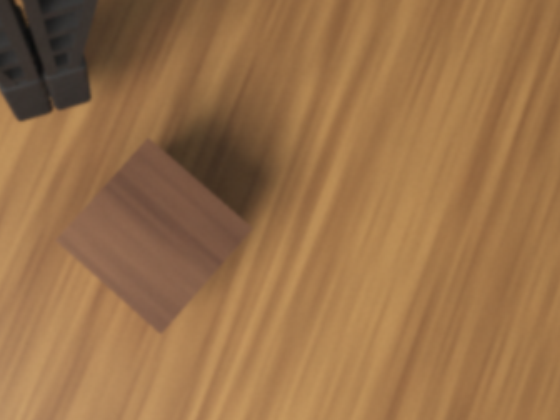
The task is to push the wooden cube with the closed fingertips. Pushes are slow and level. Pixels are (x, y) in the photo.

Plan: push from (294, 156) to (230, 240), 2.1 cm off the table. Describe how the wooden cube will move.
It slides, and turns clockwise by about 30° (seen from above).
